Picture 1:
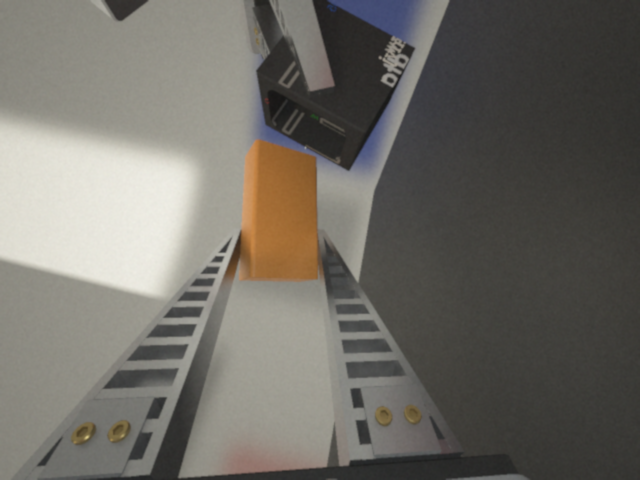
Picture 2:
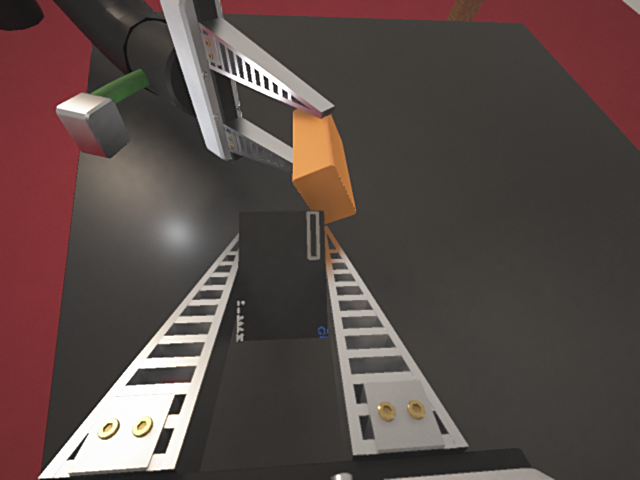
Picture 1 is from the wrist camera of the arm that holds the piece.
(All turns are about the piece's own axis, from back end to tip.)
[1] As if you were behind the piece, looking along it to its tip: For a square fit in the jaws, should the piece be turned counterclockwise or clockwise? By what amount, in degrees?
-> Counterclockwise, 26 degrees
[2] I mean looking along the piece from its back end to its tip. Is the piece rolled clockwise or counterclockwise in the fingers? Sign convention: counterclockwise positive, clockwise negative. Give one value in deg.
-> -26
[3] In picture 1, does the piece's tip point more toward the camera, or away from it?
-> Away
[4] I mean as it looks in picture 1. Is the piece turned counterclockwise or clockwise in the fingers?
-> Clockwise
